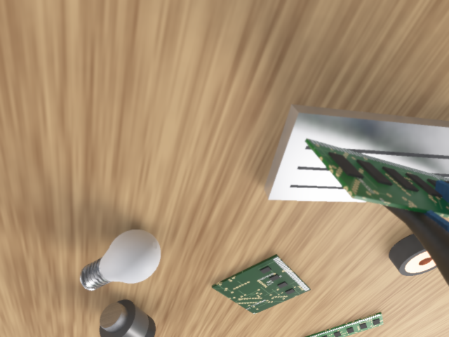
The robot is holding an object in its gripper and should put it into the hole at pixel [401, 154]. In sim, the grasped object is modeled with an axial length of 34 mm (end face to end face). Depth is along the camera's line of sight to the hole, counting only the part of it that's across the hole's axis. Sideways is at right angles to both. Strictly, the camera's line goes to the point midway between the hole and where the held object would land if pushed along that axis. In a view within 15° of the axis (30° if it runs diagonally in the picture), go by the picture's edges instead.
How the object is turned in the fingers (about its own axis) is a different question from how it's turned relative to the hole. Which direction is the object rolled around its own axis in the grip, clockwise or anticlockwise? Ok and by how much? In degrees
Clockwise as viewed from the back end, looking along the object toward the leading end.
29° clockwise
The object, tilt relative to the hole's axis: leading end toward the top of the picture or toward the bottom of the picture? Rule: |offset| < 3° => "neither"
neither
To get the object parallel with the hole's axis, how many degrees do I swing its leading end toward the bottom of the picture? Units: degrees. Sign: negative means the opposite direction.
-1
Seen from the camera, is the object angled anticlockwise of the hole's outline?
No
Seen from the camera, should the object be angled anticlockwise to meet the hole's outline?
Yes
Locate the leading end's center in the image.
(392, 163)
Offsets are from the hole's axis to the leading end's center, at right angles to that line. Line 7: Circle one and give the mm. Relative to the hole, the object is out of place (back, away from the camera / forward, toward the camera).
Forward, toward the camera, 4 mm
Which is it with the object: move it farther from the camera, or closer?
Move it farther from the camera, 4 mm.
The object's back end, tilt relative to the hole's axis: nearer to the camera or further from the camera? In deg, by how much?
1° further
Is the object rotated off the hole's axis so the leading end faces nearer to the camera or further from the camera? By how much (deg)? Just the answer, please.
1° nearer
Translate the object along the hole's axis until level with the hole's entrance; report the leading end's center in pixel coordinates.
(387, 159)
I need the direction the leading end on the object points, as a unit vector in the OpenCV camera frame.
[-0.17, -0.59, 0.79]
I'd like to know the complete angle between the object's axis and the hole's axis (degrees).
2
